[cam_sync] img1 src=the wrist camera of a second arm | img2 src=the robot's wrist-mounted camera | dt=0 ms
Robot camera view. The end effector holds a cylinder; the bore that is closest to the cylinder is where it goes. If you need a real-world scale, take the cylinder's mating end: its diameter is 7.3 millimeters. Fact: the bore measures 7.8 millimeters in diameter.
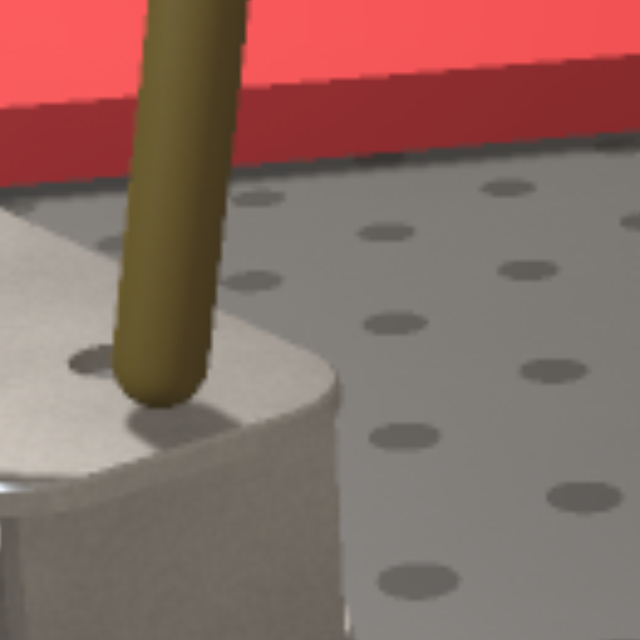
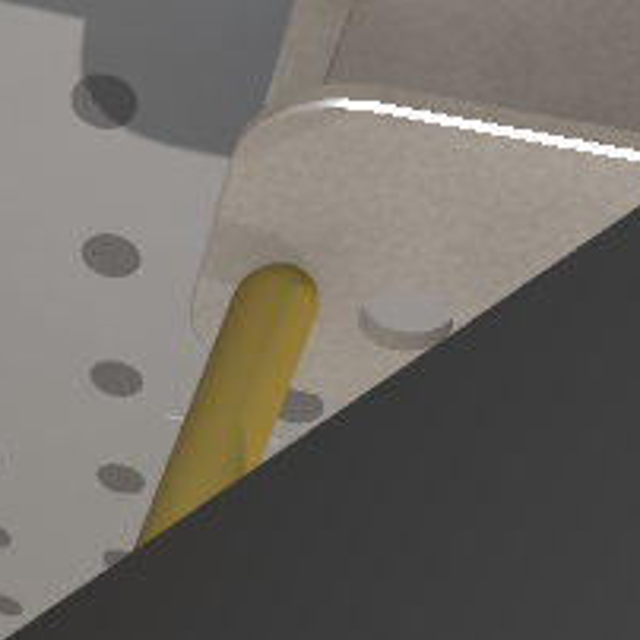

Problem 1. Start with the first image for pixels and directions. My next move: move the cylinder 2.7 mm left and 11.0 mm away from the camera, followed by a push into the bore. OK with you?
No. Tilt the cylinder's rear end 10 deg left and 5 deg towards the camera, pivoting on its tip. Then make that move, and slide it straight in.
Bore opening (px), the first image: (116, 360)
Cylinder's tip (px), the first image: (155, 405)
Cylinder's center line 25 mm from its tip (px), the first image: (190, 78)
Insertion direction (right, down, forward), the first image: [0.04, 0.94, 0.34]
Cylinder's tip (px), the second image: (287, 271)
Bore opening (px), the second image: (404, 321)
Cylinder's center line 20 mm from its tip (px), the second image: (211, 467)
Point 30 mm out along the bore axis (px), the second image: (311, 595)
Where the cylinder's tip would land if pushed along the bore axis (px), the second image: (288, 268)
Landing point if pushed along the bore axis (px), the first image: (155, 409)
